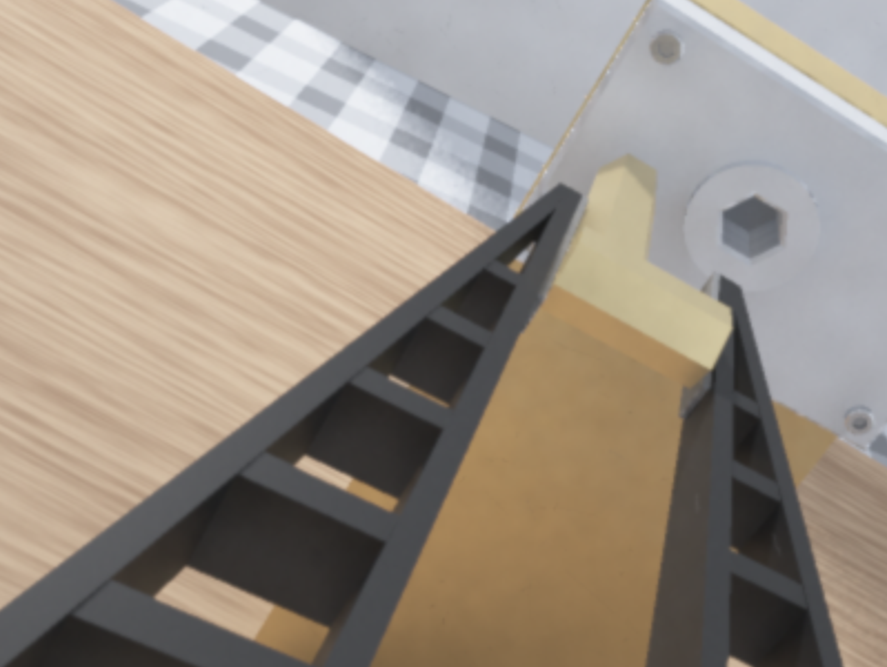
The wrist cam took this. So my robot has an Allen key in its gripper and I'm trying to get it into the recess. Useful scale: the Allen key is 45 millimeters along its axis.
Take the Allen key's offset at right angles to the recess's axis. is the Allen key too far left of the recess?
yes
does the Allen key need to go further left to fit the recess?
no
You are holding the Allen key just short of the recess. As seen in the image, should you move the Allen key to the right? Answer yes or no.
Yes
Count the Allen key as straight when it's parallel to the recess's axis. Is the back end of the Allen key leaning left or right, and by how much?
Right, 2°
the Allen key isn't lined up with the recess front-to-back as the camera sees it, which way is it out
forward, toward the camera
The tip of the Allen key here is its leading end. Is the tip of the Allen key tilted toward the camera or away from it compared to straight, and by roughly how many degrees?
Away from the camera, 3°
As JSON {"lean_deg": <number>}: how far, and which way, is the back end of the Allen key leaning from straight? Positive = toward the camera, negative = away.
{"lean_deg": 3}
